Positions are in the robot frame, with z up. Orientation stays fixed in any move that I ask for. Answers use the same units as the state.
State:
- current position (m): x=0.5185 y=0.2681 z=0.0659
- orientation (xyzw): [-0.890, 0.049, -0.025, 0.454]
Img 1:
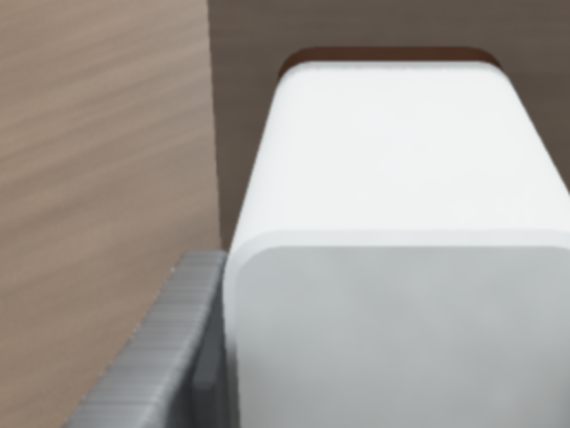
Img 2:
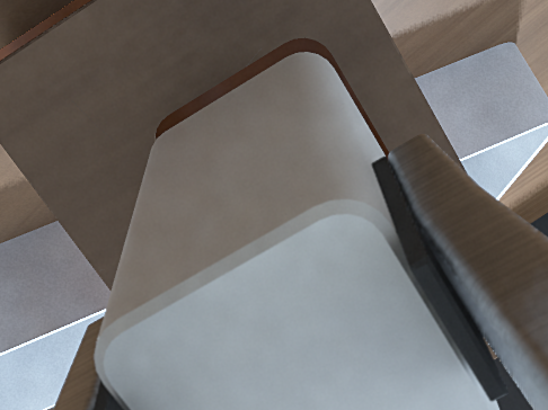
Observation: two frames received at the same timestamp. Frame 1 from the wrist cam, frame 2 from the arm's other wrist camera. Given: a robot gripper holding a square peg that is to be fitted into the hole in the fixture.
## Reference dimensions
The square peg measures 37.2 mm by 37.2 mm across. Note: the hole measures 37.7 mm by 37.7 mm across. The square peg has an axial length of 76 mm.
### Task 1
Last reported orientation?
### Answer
[-0.890, 0.049, -0.025, 0.454]
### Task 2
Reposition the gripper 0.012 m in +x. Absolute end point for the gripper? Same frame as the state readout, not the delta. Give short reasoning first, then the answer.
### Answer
Now at x=0.5185 y=0.2681 z=0.0659
Move by x=0.0120 y=0.0000 z=0.0000
x: 0.5185 + 0.0120 = 0.5305
y: 0.2681 + 0.0000 = 0.2681
z: 0.0659 + 0.0000 = 0.0659
=> x=0.5305 y=0.2681 z=0.0659
